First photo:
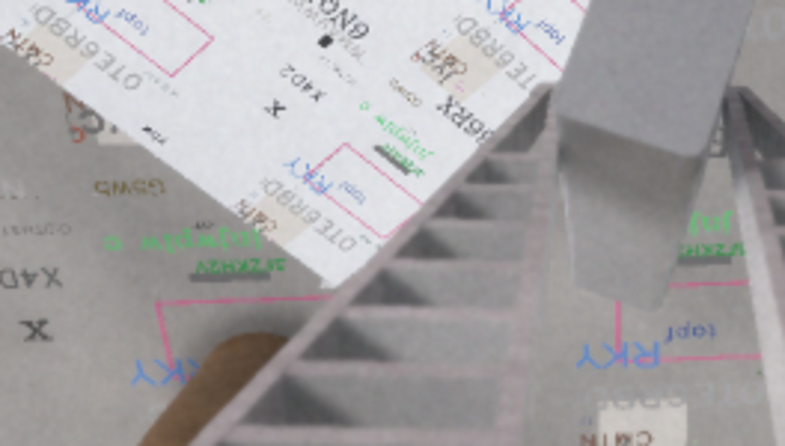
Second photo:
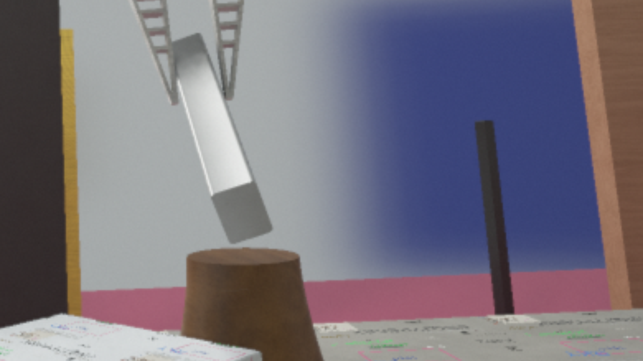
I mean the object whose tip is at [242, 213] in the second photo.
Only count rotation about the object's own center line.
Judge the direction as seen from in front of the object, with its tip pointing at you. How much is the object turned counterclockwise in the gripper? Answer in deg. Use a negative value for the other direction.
18

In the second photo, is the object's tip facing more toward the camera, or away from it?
Toward

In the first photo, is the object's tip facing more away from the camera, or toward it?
Away
